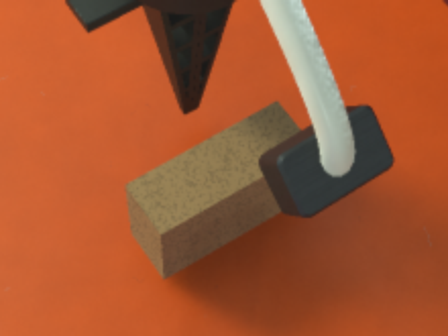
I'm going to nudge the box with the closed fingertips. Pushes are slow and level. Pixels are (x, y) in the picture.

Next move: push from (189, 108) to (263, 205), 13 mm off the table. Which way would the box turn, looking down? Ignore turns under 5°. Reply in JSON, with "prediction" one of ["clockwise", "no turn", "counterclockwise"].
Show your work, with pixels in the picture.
In the picture, it goes mostly down.
The center of mass is at (219, 191). Projected to the push's height, it's at (219, 203).
The push's line passes right of the center of mass.
Pushing down, right of the center of mass, turns it clockwise.
Answer: {"prediction": "clockwise"}
